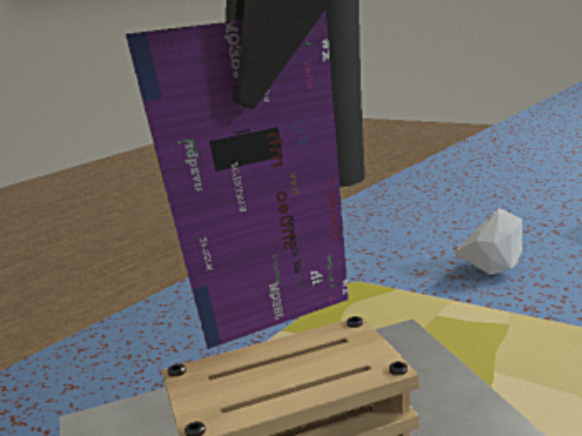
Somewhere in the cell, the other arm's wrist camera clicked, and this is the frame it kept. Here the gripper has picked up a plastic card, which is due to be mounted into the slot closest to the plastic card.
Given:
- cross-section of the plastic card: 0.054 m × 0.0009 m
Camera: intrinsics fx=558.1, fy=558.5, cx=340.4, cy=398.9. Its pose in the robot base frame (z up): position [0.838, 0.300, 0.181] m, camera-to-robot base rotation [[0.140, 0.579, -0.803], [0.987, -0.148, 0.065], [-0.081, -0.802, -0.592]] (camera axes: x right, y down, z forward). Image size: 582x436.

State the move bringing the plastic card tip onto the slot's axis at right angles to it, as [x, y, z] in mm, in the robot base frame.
[6.9, 2.2, 0.0]

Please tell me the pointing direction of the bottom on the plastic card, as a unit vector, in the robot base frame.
[0.00, 0.00, -1.00]

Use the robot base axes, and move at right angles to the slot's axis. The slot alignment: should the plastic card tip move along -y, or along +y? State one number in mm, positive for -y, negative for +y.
-2.2

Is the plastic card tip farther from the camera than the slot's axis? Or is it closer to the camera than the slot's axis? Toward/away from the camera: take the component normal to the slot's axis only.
farther

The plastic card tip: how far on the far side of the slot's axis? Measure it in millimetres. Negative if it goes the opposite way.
7.0

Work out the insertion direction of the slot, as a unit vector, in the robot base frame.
[0.00, 0.00, -1.00]

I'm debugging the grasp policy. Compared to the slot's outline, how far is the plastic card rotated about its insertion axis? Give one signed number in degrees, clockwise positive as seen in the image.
-9°

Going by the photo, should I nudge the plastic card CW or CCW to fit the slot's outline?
Nudge it 9° CW.

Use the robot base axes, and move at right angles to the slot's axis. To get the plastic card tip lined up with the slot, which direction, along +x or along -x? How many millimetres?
+x, 6.9 mm
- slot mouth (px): [298, 387]
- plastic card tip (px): [281, 323]
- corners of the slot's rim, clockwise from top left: [219, 408], [368, 364], [371, 368], [221, 413]
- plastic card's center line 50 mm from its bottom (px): [256, 170]
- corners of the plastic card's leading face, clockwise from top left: [211, 347], [344, 300], [345, 301], [211, 348]
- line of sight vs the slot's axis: 55°
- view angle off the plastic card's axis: 62°
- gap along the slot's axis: 22.9 mm
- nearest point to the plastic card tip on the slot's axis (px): [289, 331]
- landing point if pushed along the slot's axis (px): [290, 378]
